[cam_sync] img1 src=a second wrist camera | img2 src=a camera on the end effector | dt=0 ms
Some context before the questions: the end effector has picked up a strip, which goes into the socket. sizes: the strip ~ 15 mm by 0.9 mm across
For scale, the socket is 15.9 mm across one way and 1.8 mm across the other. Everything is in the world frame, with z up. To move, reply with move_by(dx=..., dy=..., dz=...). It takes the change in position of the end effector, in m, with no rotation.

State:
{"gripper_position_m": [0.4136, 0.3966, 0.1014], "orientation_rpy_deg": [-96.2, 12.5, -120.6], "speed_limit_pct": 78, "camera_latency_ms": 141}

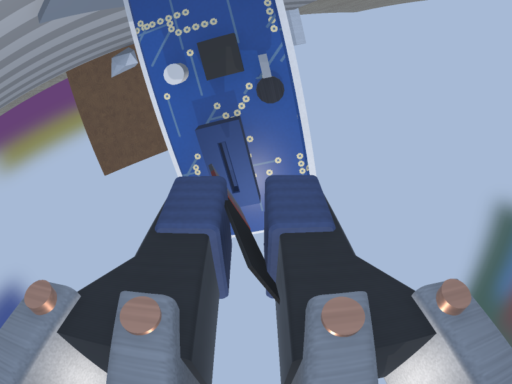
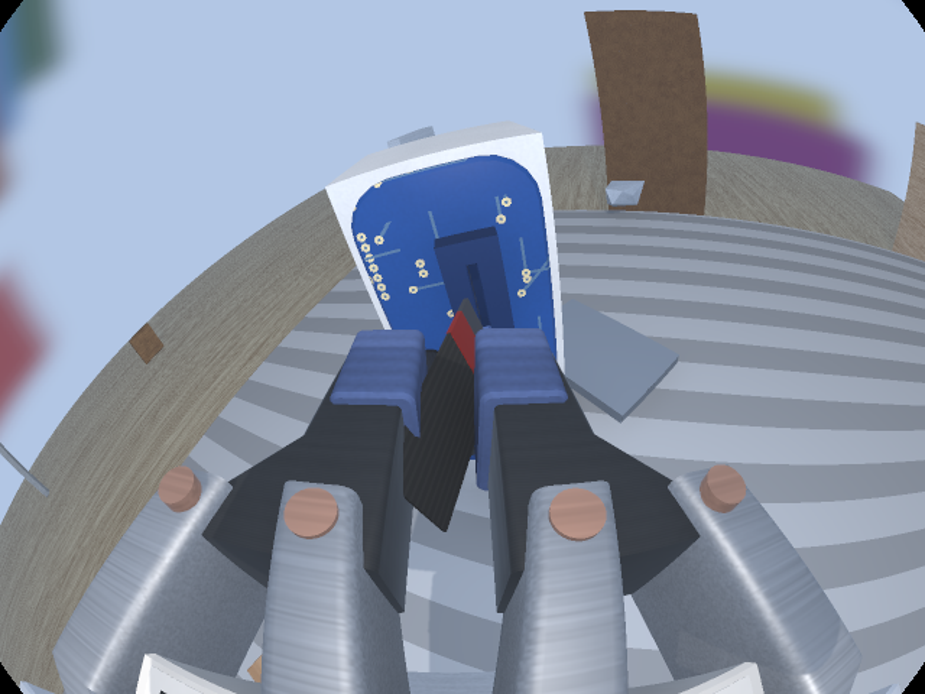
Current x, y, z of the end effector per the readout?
[0.4136, 0.3966, 0.1014]
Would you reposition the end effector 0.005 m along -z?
move_by(dx=0.0000, dy=0.0000, dz=-0.0050)
